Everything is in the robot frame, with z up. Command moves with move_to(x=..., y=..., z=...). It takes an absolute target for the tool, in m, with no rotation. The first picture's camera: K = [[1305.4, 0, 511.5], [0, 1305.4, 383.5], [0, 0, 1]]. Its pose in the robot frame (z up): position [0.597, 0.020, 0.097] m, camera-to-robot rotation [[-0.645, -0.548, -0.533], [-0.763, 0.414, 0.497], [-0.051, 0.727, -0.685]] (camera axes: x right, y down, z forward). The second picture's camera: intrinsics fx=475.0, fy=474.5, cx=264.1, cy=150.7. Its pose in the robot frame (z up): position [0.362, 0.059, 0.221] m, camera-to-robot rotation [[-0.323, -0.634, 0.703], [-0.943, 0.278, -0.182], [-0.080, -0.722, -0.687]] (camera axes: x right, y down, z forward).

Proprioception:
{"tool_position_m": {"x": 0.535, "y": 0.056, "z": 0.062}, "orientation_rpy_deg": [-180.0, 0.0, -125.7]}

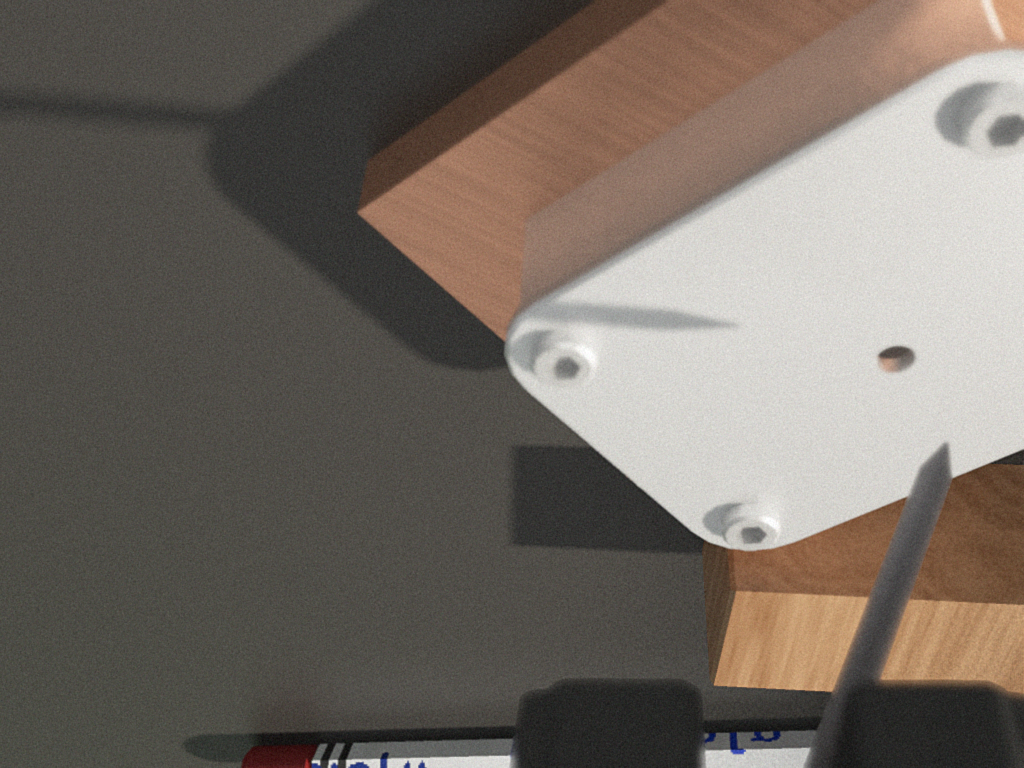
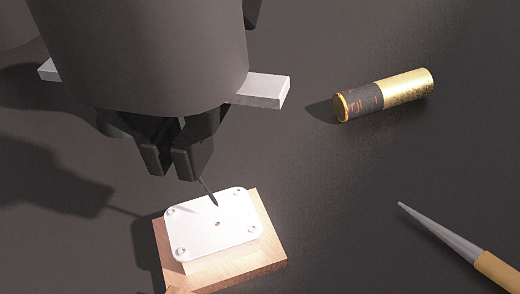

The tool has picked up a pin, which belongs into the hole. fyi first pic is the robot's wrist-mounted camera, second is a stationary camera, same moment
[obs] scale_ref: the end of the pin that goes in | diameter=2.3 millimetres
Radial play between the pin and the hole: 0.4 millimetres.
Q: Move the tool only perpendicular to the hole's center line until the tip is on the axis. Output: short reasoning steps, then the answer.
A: Now at {"x": 0.535, "y": 0.056, "z": 0.062}
Move by {"x": -0.001, "y": 0.003, "z": 0.000}
x: 0.535 - 0.001 = 0.534
y: 0.056 + 0.003 = 0.059
z: 0.062 + 0.000 = 0.062
Answer: move_to(x=0.534, y=0.059, z=0.062)
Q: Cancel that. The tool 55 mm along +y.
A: move_to(x=0.535, y=0.111, z=0.062)
